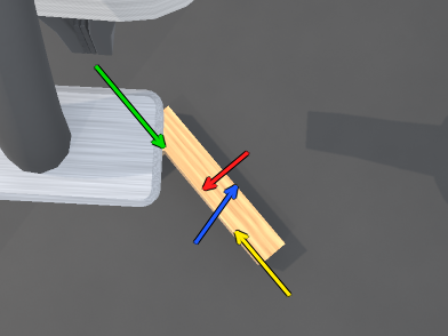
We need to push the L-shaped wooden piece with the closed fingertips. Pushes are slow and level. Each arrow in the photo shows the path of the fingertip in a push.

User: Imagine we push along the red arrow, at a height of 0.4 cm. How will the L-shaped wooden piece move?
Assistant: It slides, and turns clockwise by about 20° (seen from above).
